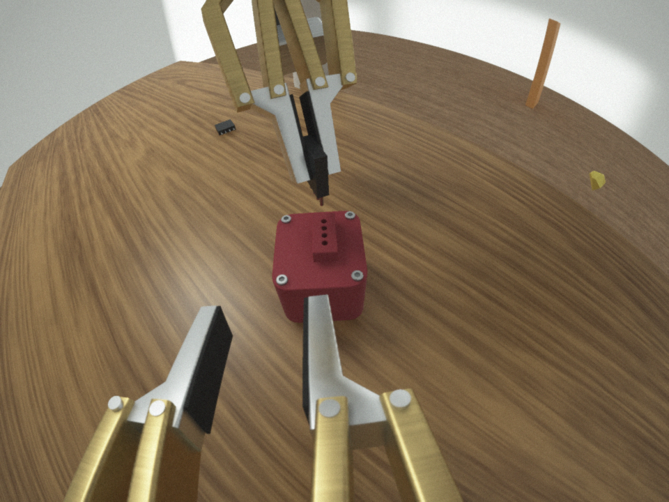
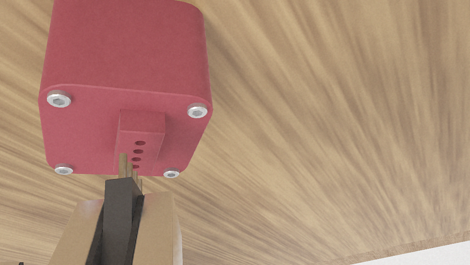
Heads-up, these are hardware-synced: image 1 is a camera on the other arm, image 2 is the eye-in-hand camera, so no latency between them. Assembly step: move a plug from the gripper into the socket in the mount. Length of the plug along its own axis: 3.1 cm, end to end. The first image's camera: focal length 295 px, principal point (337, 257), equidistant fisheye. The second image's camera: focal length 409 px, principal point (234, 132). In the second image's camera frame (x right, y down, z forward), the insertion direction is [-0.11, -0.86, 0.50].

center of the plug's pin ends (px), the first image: (316, 195)
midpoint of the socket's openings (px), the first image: (324, 231)
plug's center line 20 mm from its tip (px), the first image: (314, 164)
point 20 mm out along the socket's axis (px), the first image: (322, 202)
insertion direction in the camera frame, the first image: [0.02, 0.61, 0.80]
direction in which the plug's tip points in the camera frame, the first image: [0.01, 0.61, 0.80]
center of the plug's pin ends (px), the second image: (131, 168)
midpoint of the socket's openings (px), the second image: (137, 156)
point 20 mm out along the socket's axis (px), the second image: (136, 220)
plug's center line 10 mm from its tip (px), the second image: (130, 205)
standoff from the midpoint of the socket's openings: 12 mm
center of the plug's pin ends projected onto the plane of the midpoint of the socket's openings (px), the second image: (132, 129)
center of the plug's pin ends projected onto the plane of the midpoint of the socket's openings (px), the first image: (318, 211)
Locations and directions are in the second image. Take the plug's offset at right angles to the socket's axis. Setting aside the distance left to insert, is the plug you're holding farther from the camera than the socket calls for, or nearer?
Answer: Nearer
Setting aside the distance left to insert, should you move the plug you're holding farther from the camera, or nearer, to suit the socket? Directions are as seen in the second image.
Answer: Farther
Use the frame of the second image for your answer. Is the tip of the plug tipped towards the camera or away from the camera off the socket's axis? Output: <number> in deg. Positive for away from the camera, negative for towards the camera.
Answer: 0
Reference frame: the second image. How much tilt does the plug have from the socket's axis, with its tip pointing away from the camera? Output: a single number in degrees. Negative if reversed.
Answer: 0
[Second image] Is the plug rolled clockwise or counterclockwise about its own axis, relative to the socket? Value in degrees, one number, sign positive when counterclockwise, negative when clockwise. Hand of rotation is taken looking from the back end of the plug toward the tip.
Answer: 20
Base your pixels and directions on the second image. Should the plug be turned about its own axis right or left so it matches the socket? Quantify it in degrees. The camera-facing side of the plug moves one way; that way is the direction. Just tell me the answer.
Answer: 20 degrees right
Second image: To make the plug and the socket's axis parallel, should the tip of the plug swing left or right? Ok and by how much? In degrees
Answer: 0 degrees
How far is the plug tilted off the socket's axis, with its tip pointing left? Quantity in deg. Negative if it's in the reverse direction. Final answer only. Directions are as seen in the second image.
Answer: 0
